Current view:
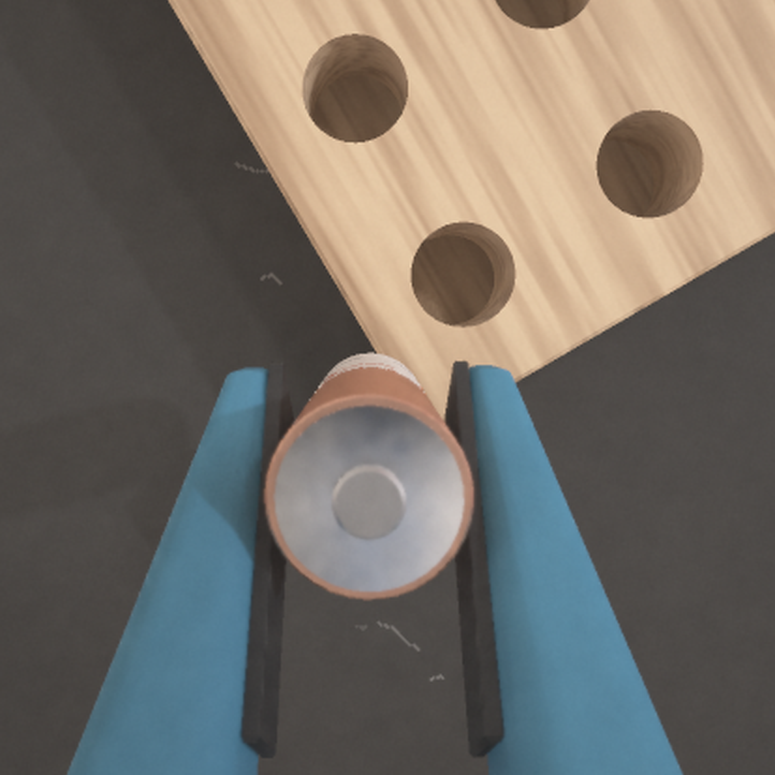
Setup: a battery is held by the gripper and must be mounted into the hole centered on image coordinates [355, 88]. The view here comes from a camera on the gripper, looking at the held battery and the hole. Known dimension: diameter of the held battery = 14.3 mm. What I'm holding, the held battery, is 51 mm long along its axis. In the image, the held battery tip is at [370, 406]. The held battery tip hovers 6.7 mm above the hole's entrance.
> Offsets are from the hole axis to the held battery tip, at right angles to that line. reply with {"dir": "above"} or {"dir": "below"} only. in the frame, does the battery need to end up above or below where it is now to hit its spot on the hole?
{"dir": "above"}

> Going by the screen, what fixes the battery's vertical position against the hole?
Bring it higher

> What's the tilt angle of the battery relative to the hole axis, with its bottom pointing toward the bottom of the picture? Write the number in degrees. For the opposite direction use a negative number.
0
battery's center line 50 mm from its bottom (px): [369, 499]
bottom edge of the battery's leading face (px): [370, 458]
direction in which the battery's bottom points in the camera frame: [0.02, -0.07, 1.00]
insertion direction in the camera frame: [0.02, -0.07, 1.00]
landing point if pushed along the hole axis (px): [370, 400]
